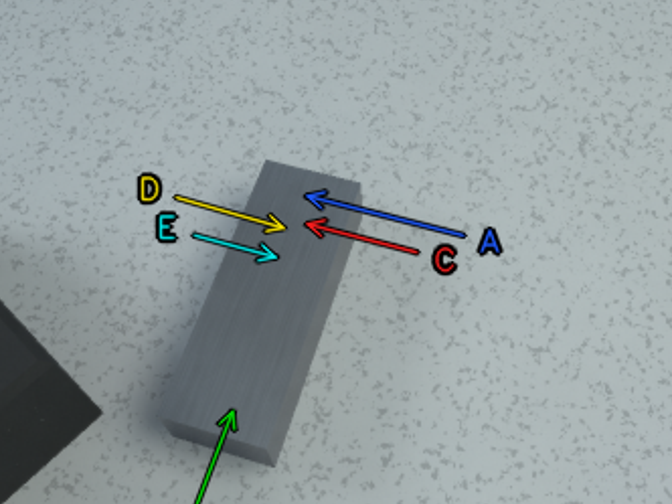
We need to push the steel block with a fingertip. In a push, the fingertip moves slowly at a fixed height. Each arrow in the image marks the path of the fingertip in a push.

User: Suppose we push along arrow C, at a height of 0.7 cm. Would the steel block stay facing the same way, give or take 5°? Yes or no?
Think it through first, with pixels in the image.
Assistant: The push goes from (417, 252) to (307, 224).
In the image, it goes mostly left.
The center of mass is at (270, 305). Projected to the push's height, it's at (271, 312).
The push's line passes above the center of mass.
Pushing left, above the center of mass, turns it counterclockwise.
Answer: No
